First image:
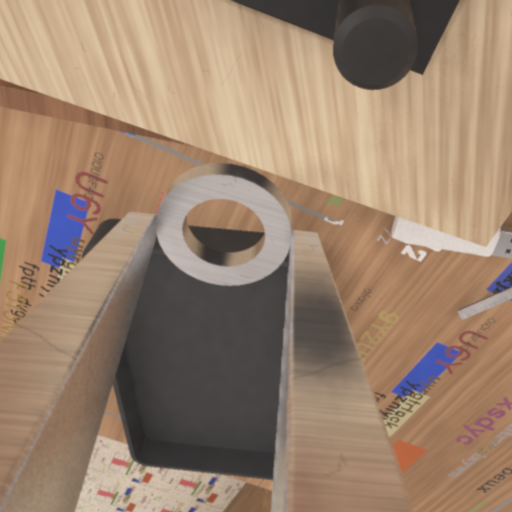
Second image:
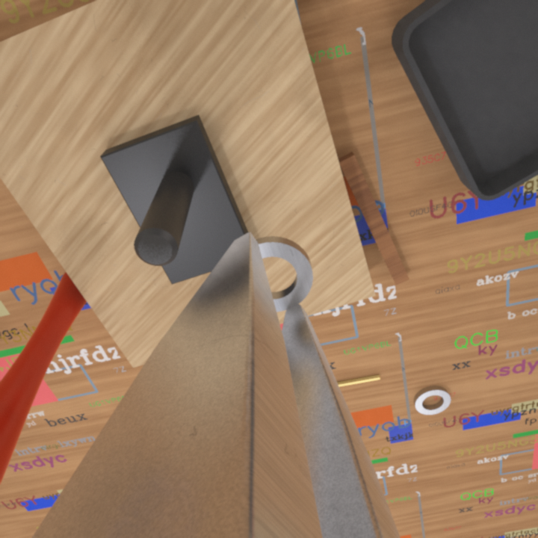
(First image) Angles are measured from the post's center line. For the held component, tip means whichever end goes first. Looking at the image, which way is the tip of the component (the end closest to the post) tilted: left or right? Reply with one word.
left
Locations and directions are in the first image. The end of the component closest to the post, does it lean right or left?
It leans left.
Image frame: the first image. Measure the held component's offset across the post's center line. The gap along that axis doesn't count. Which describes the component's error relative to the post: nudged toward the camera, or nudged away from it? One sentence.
It's nudged away from the camera.
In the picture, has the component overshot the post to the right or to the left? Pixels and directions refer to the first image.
It has overshot to the left.
